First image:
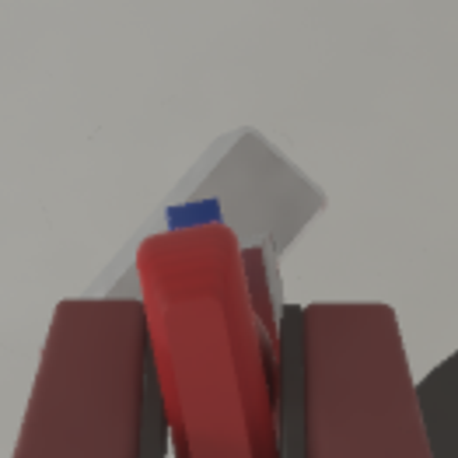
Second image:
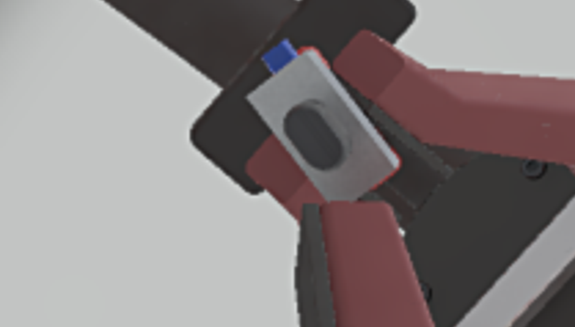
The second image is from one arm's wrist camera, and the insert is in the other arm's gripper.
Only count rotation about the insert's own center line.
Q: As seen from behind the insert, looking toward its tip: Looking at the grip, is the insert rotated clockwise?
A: no

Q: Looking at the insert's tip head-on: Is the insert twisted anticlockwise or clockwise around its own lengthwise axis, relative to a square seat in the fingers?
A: clockwise

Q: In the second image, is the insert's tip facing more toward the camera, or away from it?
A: toward

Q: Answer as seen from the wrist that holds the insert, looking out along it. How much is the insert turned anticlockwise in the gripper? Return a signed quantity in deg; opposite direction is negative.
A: 12
